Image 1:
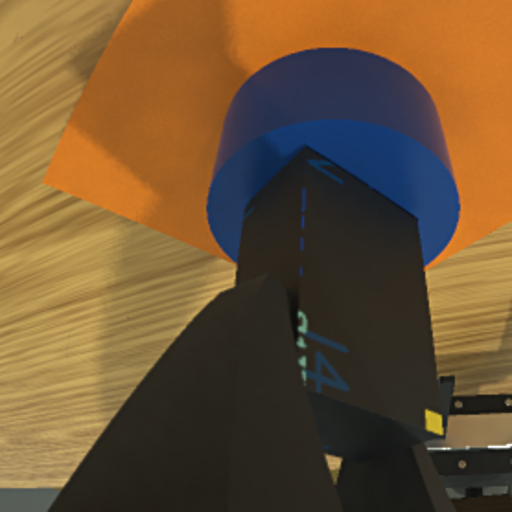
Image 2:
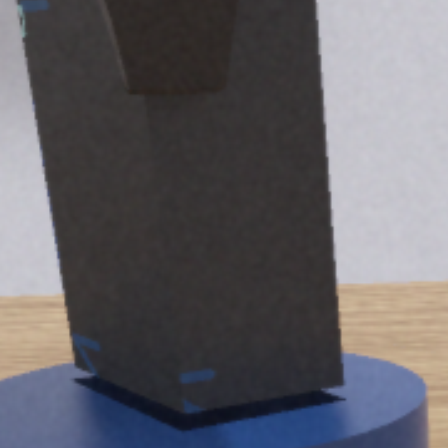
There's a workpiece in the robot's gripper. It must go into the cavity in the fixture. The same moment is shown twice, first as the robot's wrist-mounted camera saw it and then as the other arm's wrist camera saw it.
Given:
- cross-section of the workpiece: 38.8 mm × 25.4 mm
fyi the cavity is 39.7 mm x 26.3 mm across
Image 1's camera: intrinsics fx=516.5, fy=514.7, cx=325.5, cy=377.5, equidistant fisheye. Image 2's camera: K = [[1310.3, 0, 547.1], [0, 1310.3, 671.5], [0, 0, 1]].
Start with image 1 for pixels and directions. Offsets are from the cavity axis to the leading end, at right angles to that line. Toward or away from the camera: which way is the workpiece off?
Toward the camera

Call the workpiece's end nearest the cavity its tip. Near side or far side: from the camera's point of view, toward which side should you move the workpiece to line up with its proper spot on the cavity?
Far side

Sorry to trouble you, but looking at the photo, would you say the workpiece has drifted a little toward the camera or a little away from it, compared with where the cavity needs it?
toward

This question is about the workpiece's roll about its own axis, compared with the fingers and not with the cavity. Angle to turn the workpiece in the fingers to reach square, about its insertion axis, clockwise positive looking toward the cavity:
+19°

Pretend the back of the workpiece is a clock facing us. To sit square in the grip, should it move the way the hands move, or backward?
It should move the way the hands move, 19°.
